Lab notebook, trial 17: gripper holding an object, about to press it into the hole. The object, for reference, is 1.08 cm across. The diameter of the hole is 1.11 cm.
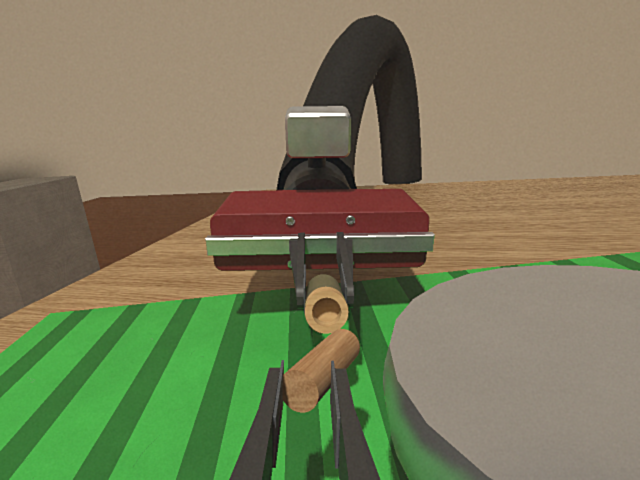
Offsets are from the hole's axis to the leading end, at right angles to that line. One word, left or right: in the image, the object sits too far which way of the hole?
right
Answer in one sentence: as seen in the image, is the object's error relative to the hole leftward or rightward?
Its error is rightward.
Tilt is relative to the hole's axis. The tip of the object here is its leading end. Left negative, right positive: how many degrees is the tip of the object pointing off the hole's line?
24°
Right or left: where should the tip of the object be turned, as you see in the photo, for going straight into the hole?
left
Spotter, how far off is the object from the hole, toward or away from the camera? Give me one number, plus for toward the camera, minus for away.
-6.1 mm
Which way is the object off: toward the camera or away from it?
Away from the camera, 6.1 mm.
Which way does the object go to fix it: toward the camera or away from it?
Toward the camera, 6.1 mm.
